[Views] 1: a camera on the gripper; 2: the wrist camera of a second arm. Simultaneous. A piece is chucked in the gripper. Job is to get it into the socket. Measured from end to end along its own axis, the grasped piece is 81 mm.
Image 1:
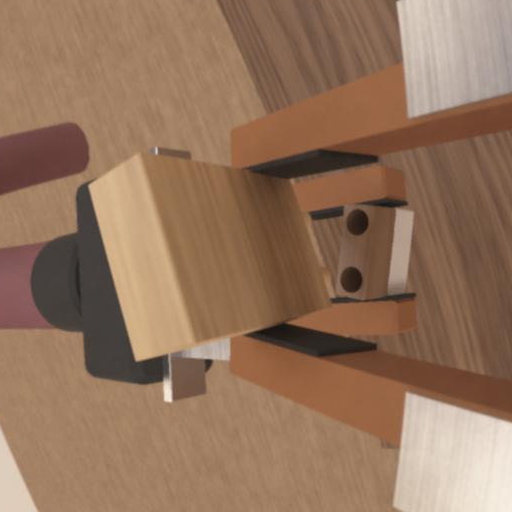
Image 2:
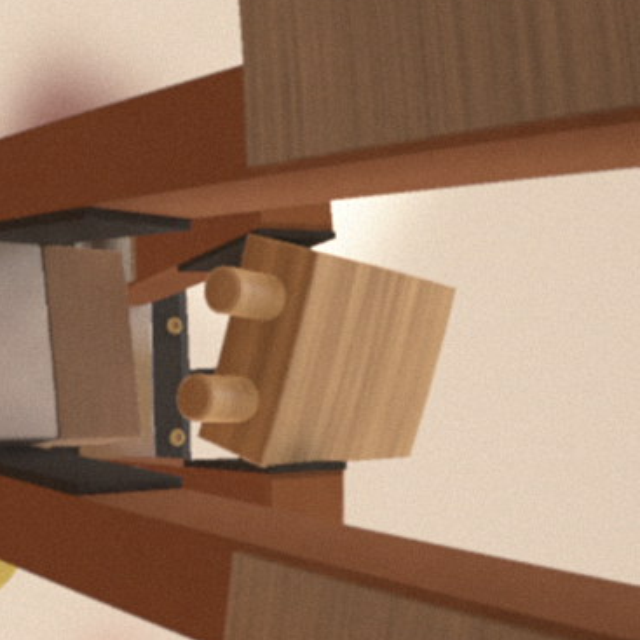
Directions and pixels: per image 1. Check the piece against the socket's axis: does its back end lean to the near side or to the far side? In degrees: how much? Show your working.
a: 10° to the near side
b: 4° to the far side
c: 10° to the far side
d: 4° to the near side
If it were straight, the piece would be seen about 35° from end-on
It's seen about 25° from end-on
Its back end leans 35 - 25 = 10° to the near side, so its leading end points to the far side
So: a
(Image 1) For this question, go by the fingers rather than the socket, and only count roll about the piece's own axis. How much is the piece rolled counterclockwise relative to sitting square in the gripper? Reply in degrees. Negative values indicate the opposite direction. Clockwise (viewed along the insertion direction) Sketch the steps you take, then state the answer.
Across its leading end, its midline runs from (296, 210) to (323, 289)
Square in the fingers, that would run from (310, 206) to (310, 292)
So it's rolled about 20° counterclockwise
So: 20
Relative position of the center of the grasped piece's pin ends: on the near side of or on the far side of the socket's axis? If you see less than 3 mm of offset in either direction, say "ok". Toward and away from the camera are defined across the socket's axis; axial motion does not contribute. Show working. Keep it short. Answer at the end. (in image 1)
Image 1: leading end at (310, 249), socket at (354, 251)
Image 2: leading end at (206, 344), socket at (112, 348)
Let g be the gap along the axis, d the offset away from image 1's camera, and s the offset downward in image 1
s ≈ -0.6 mm
In image 1 it looks 14.0 mm out along the axis: 0.5 g + 0.86 d = 14.0
In image 2 it looks 16.4 mm out along the axis: 0.79 g + 0.61 d + 0.05 s = 16.4
Solving: g = 14.9 mm, d = 7.6 mm
So: Far side
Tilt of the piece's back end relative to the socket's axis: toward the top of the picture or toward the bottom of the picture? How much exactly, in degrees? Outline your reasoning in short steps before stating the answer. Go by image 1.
Leading end at (310, 249)
50 mm back along its center line: (223, 253)
If it were straight, that would be at (196, 250)
The difference has a component of 3.8 px toward the bottom of the picture
At about 4.06 px/mm, that's 3.8 / 4.06 = 0.9 mm
Its back end leans asin(0.9 / 50) = 1° that way, so its leading end points toward the top of the picture
So: 1° down
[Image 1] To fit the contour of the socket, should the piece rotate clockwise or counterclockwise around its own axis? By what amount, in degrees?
27° clockwise
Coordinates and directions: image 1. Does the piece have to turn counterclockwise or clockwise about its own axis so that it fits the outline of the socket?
Clockwise
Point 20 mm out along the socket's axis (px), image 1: (321, 251)
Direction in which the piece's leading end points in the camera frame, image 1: [0.68, -0.01, 0.74]
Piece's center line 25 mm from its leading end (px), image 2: (283, 351)
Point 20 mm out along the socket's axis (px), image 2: (198, 351)
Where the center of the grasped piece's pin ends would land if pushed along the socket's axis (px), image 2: (140, 342)
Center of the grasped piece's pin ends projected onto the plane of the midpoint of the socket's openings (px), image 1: (335, 249)
